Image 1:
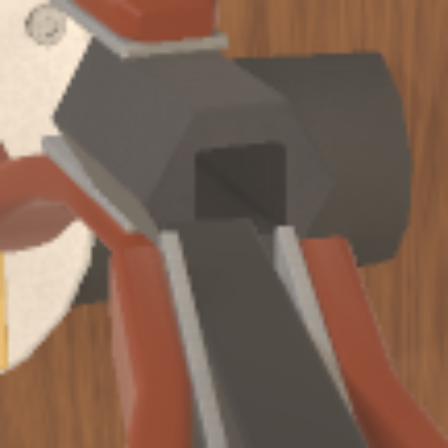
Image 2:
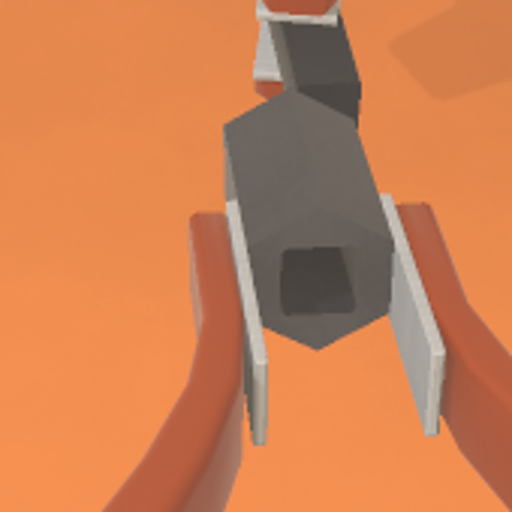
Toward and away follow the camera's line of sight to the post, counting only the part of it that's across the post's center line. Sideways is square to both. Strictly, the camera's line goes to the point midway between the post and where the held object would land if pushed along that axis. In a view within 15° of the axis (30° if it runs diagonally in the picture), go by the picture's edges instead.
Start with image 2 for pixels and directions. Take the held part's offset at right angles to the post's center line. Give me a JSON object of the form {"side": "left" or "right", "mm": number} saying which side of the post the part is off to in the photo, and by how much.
{"side": "left", "mm": 4.8}
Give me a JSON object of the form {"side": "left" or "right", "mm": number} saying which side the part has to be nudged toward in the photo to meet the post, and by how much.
{"side": "right", "mm": 4.8}
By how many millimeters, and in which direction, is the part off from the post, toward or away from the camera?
1.7 mm away from the camera
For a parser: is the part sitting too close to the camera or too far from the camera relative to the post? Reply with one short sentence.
It is too far from the camera.
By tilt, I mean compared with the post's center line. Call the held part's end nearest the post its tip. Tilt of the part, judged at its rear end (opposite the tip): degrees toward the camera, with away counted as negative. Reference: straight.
12°
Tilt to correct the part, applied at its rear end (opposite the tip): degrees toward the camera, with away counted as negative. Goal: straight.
-12°
